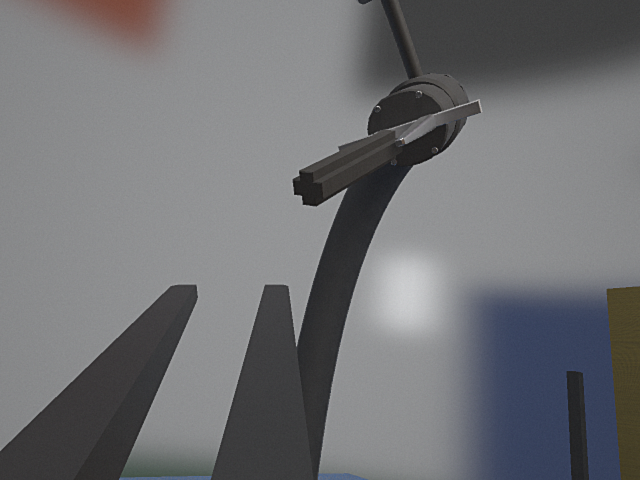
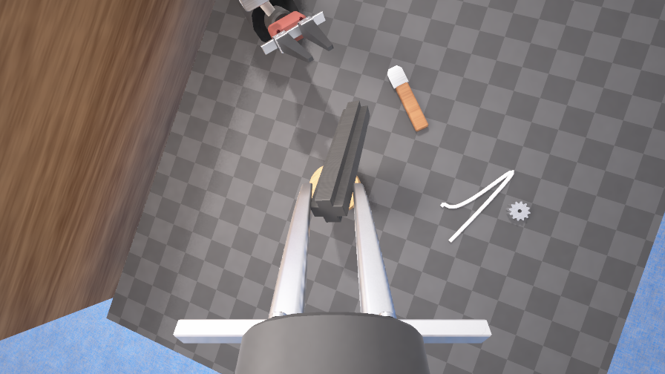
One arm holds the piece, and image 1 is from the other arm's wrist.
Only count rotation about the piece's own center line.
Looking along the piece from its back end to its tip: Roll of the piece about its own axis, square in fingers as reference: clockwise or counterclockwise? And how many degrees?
17° counterclockwise
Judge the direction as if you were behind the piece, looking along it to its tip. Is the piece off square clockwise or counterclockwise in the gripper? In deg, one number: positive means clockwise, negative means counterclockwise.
-17
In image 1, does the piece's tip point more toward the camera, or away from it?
toward
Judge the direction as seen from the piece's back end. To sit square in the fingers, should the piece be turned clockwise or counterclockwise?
clockwise
